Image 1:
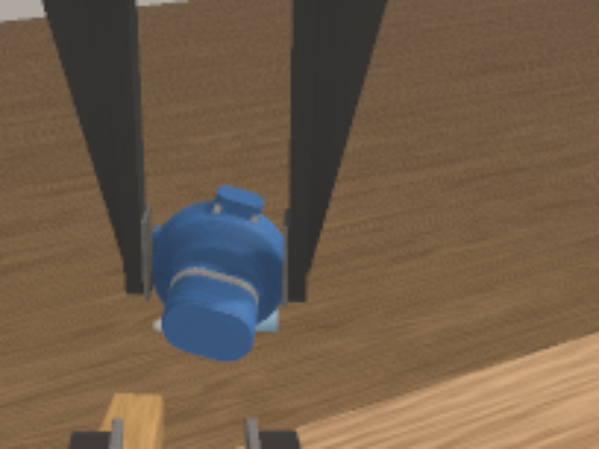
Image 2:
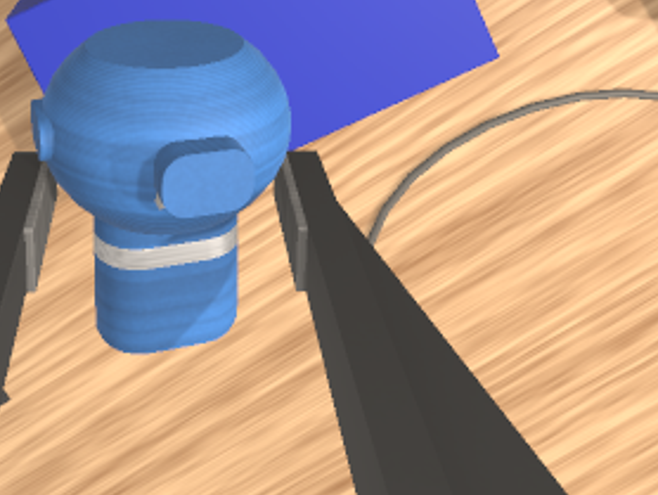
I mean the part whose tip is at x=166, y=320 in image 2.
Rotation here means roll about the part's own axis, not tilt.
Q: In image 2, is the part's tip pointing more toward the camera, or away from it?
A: away
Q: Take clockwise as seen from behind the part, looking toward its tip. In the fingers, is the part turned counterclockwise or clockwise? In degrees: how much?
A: counterclockwise, 15 degrees
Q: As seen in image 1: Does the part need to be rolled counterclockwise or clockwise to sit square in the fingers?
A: counterclockwise
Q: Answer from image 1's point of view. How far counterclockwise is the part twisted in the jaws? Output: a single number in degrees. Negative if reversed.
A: -15
